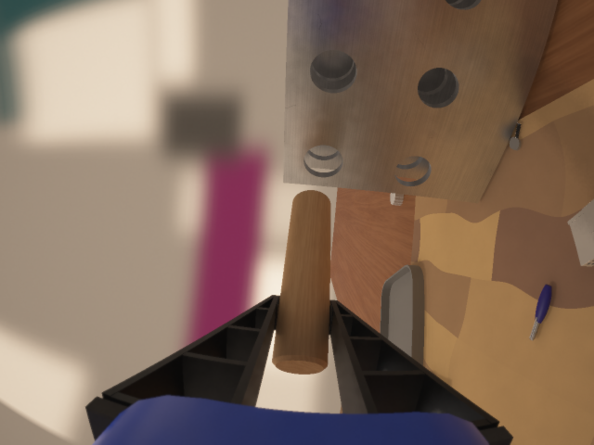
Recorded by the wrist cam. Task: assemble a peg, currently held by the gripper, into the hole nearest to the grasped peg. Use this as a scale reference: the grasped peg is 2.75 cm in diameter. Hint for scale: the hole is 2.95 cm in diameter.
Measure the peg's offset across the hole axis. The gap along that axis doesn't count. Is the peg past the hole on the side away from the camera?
Yes

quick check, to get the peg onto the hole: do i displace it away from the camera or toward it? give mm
toward the camera, 17.8 mm

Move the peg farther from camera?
No

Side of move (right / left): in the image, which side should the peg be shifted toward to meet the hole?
Right
